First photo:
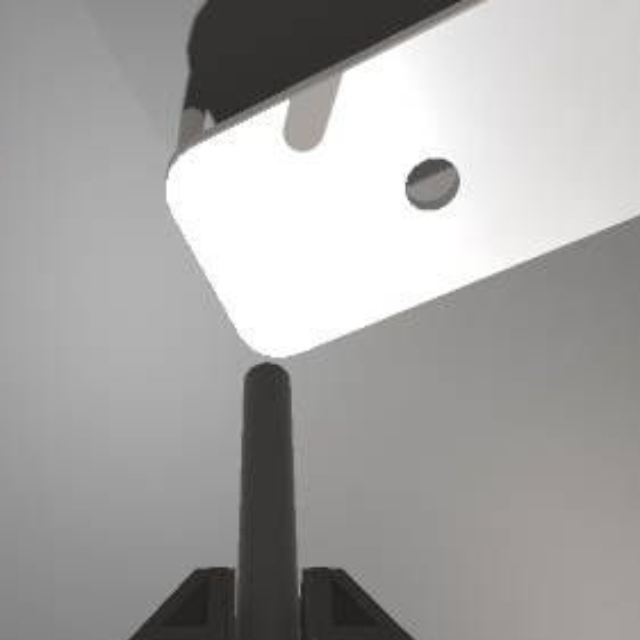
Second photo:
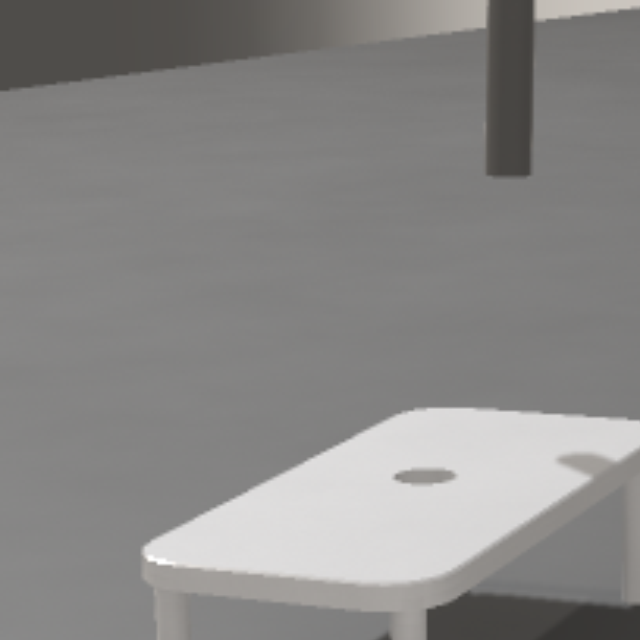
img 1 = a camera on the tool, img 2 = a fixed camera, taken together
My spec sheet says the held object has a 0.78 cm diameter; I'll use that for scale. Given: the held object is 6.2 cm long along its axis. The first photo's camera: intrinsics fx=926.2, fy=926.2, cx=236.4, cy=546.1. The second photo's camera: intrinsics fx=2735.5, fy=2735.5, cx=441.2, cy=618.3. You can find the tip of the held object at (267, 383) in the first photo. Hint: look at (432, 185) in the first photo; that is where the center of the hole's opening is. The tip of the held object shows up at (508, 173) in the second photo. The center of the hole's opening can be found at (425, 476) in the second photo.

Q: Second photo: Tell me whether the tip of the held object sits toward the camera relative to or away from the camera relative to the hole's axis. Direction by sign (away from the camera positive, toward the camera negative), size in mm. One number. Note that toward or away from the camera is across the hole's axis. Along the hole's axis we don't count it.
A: 30.9
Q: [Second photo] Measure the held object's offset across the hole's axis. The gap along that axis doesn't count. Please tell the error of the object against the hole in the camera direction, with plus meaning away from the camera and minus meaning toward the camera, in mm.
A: +30.9 mm
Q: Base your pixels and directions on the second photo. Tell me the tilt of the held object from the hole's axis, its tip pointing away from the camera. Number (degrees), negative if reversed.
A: 1
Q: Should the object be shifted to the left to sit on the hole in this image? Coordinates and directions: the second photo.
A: Yes
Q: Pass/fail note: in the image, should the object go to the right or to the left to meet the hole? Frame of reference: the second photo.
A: To the left
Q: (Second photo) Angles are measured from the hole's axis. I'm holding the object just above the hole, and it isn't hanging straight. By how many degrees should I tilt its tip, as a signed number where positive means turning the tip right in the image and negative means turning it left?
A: 2°
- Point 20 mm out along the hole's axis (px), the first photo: (449, 235)
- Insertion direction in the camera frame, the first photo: [0.01, -0.71, 0.71]
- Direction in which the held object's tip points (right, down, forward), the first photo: [0.02, -0.68, 0.73]
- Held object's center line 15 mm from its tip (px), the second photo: (509, 81)
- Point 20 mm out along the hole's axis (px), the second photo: (421, 352)
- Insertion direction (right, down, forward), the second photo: [0.03, 0.95, 0.30]
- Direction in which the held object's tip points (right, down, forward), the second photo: [-0.01, 0.95, 0.32]
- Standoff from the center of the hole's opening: 43.0 mm
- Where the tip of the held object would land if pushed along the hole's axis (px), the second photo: (514, 428)
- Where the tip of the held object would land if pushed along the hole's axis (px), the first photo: (263, 255)
